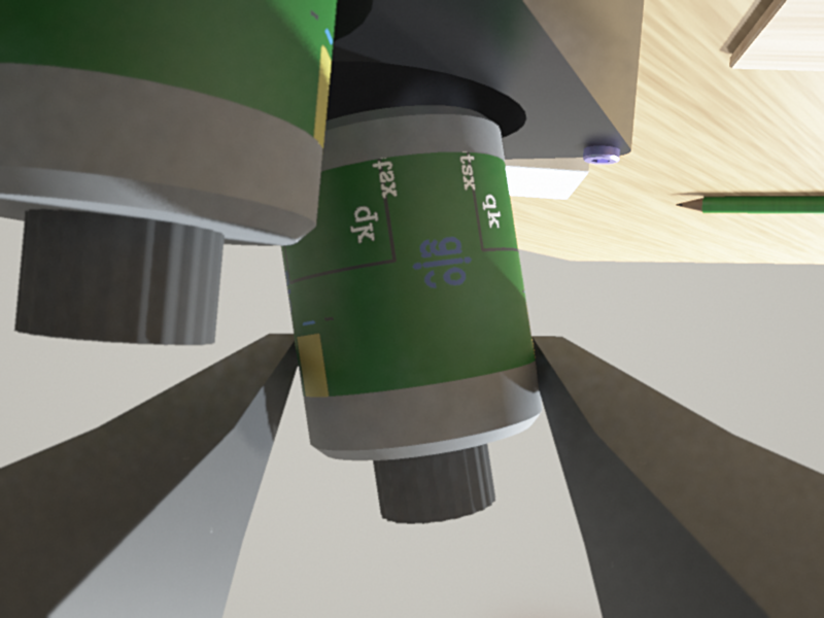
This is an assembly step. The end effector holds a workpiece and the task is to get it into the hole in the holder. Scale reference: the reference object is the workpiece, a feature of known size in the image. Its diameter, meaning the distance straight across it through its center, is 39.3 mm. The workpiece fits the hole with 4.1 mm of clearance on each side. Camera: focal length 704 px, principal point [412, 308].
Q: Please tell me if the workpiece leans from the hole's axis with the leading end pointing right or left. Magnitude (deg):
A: 13° left

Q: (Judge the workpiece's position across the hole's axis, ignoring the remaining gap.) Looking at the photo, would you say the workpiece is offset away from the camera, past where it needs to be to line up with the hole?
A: No

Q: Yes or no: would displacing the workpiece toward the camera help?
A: No

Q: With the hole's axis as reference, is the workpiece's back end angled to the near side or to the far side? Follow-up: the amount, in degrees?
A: 2° to the near side

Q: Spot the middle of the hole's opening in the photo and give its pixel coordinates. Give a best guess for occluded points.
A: [387, 112]

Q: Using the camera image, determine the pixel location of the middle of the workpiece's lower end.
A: [383, 140]

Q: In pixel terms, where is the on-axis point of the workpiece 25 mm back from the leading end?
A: [405, 285]

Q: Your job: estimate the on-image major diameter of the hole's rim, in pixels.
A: 281

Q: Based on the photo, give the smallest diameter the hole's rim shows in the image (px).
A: 81

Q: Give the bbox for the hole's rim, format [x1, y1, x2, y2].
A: [246, 61, 526, 146]

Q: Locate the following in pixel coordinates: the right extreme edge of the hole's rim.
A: [523, 126]

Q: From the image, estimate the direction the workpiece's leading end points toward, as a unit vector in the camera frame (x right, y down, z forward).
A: [-0.15, -0.99, 0.02]

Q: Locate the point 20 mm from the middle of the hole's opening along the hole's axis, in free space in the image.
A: [377, 227]

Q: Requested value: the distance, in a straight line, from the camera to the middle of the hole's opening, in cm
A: 12.6 cm

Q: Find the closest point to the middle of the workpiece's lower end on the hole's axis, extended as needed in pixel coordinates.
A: [384, 142]

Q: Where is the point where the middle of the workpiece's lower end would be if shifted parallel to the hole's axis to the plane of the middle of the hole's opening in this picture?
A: [386, 110]

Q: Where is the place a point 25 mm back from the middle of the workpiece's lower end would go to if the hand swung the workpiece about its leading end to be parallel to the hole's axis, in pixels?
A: [370, 286]
